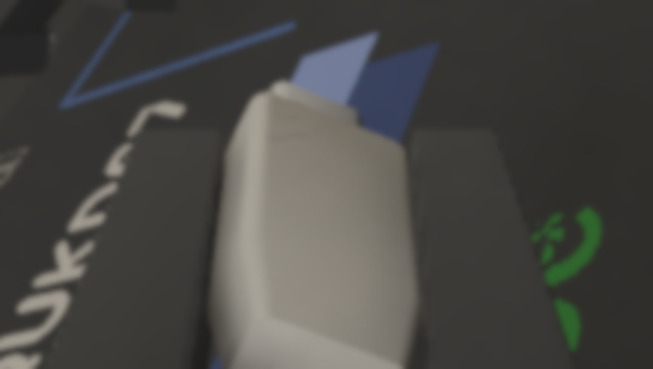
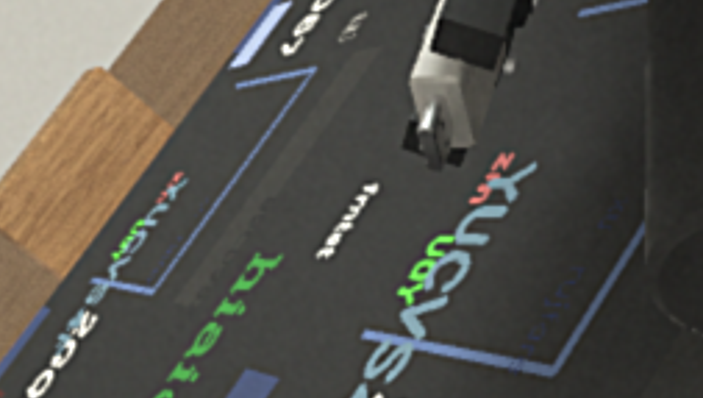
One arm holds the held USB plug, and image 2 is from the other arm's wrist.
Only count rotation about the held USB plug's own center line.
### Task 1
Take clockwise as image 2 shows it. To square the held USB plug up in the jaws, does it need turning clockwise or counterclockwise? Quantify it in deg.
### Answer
Clockwise, 24.3°

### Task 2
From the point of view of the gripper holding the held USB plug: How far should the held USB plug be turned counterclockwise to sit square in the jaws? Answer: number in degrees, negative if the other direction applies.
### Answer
24.3
